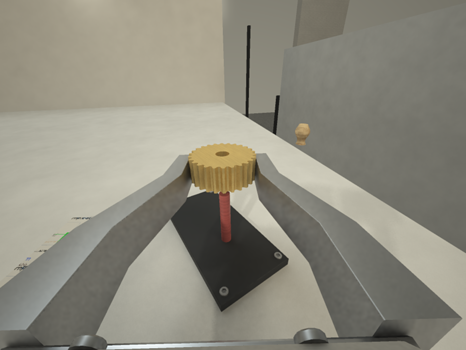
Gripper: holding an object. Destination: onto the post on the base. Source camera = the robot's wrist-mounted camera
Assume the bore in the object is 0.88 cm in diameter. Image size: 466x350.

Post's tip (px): (224, 193)
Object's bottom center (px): (223, 176)
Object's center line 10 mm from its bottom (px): (222, 162)
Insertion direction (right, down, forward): [0.01, 0.88, 0.47]
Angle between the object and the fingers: 90 deg
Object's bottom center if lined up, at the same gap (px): (223, 175)
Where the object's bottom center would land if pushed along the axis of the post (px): (224, 193)
